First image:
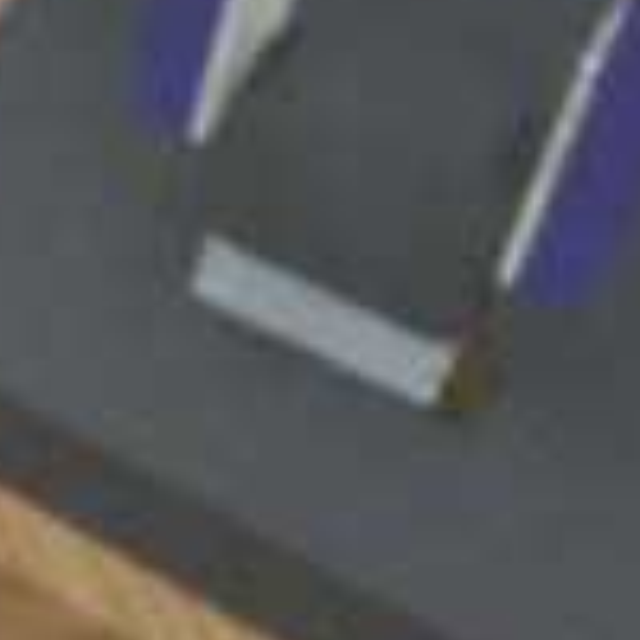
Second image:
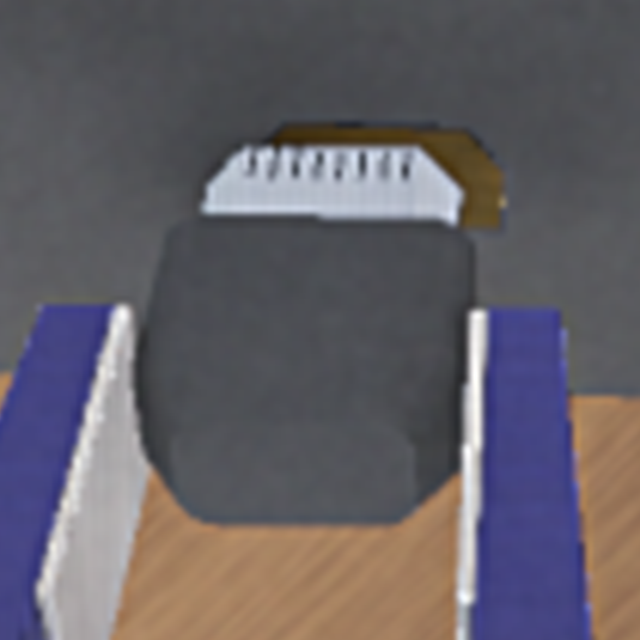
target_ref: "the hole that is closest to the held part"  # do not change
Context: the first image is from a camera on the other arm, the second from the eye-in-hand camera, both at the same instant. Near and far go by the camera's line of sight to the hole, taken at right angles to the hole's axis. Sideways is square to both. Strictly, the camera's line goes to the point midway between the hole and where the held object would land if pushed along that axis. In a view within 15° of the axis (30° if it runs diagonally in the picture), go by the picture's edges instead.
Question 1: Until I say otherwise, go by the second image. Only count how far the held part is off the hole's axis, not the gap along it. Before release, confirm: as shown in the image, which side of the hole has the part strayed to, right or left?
Left

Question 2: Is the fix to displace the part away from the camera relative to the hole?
No
